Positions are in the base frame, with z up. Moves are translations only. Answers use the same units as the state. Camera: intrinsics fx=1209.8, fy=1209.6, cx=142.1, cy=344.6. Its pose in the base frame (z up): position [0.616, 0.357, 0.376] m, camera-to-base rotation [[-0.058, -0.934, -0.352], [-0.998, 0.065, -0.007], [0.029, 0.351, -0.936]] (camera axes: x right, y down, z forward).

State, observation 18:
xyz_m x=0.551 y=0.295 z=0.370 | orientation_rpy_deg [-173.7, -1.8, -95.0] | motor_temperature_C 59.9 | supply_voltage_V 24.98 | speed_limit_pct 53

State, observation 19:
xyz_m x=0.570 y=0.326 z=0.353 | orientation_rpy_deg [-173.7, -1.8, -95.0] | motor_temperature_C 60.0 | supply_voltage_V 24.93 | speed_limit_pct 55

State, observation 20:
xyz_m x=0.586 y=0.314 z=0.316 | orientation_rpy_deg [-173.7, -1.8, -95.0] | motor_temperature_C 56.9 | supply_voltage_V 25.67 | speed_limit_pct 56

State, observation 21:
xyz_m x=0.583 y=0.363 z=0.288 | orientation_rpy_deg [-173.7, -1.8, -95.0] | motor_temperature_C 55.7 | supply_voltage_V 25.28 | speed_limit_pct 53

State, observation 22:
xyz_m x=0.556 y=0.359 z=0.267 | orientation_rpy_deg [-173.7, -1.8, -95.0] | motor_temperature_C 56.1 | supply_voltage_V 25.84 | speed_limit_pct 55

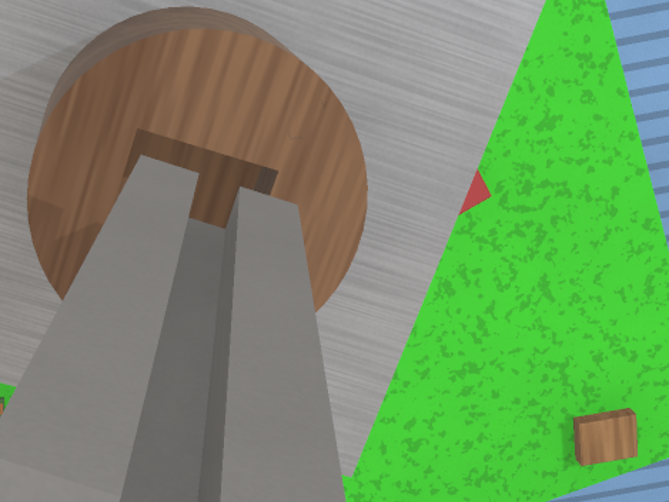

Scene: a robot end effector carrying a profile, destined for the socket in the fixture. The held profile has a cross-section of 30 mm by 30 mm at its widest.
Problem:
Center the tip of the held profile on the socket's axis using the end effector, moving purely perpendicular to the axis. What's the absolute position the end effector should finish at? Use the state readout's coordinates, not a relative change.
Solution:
x=0.556 y=0.359 z=0.267
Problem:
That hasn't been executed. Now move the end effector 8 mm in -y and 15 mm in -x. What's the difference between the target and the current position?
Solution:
x=-0.015 y=-0.008 z=0.000
